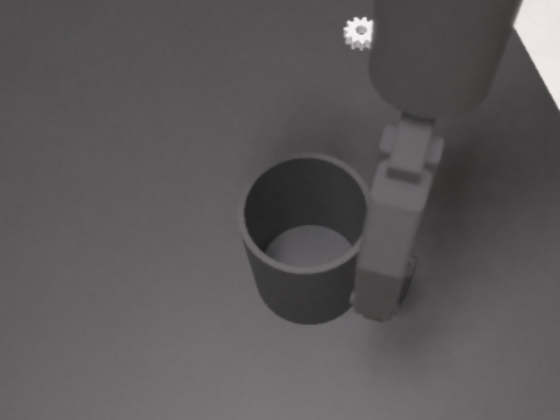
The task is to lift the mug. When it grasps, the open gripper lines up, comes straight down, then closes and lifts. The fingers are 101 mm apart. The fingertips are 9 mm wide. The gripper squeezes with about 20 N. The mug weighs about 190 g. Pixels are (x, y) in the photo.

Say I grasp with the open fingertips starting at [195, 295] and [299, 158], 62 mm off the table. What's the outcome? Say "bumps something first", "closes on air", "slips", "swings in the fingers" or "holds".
slips
